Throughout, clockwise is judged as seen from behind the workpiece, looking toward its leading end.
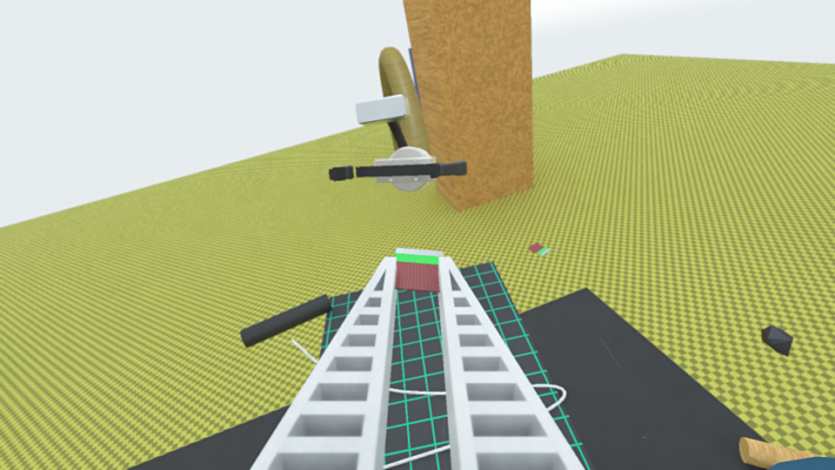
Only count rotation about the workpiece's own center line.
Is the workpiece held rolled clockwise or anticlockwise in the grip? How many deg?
clockwise, 5.6°
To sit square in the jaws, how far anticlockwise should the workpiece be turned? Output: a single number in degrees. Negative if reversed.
5.6
